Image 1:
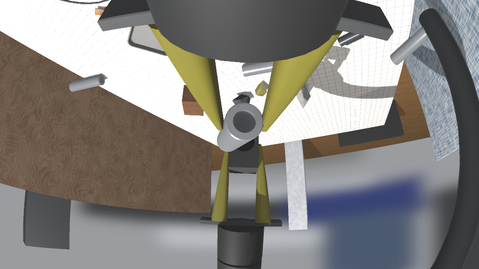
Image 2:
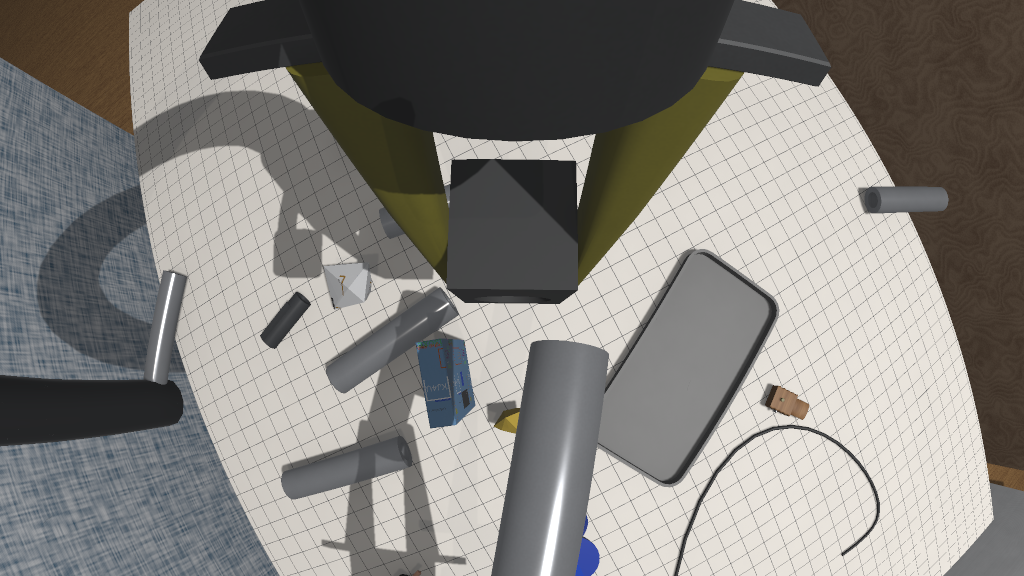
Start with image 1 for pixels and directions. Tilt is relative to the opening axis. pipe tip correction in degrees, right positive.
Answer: 8

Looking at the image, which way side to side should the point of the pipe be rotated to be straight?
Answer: Right

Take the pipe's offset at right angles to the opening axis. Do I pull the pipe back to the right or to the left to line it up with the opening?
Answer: right

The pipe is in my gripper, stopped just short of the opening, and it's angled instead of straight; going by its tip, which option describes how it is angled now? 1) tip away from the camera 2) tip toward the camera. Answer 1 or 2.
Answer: 1

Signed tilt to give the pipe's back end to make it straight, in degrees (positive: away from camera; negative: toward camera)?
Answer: +13°

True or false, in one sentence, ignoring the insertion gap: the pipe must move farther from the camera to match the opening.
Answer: True, it must move farther from the camera.

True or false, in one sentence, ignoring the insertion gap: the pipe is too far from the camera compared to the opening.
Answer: False, it is not too far from the camera.
